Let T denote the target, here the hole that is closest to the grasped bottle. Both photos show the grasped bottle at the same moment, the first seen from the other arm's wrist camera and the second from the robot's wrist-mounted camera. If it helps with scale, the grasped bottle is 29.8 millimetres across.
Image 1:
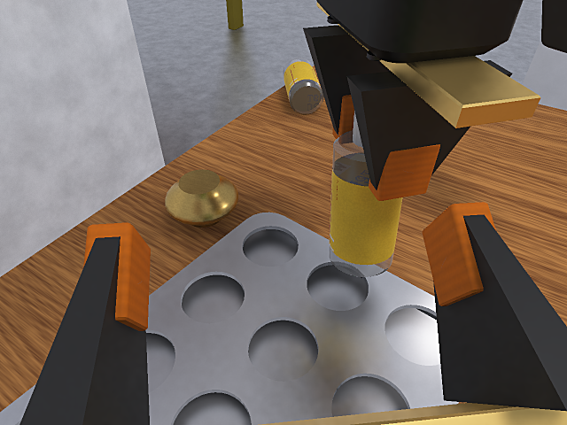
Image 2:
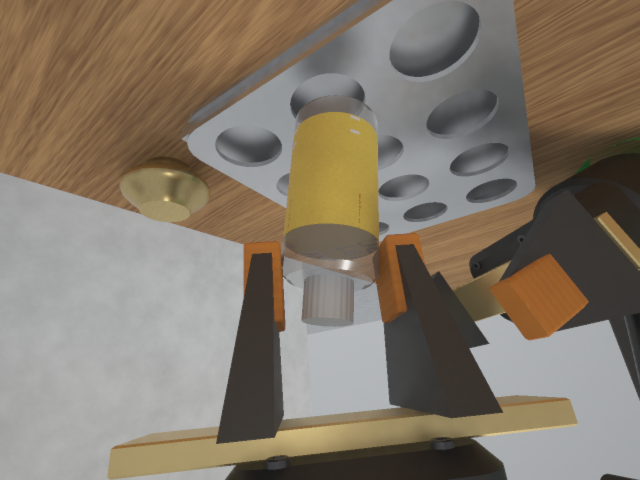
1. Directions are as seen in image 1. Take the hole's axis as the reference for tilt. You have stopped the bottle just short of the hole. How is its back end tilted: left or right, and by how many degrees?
Left, 4°
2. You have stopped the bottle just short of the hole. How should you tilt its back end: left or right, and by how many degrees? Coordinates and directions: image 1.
Right, 4°
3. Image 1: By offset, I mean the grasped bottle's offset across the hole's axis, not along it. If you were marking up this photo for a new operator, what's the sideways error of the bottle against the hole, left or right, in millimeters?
Right, 9 mm
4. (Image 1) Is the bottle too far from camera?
Yes
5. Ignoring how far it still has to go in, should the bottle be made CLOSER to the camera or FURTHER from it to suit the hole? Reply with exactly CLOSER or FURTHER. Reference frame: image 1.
CLOSER
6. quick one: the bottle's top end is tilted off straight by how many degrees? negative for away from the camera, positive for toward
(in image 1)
-7°
